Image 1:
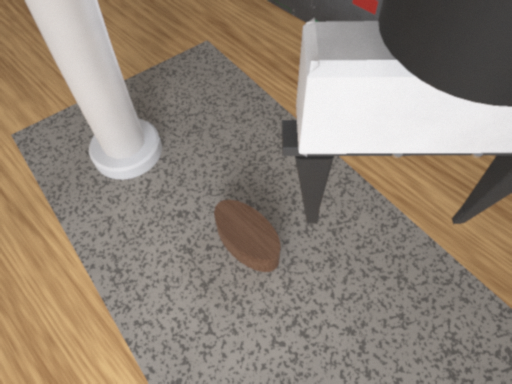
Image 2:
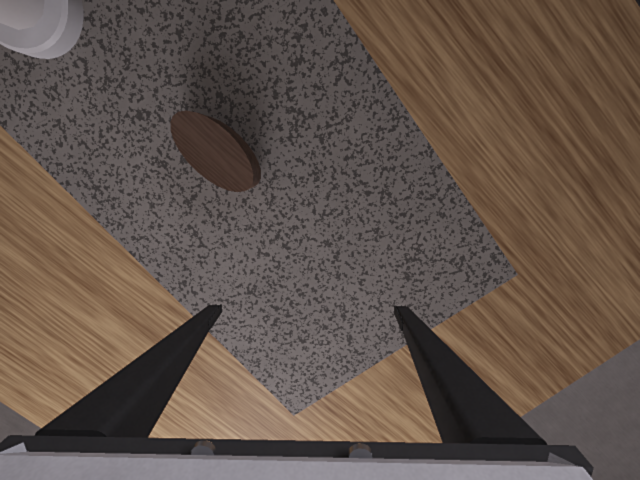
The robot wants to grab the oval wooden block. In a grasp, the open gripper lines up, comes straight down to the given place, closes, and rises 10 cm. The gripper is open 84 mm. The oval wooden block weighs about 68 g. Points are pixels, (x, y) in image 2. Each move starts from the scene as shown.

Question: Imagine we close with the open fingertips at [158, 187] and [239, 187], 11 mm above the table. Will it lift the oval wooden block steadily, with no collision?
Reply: No

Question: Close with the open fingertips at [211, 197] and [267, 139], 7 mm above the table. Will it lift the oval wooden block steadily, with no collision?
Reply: Yes

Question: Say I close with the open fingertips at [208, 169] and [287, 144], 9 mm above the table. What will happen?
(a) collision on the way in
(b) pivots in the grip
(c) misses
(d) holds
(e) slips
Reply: a
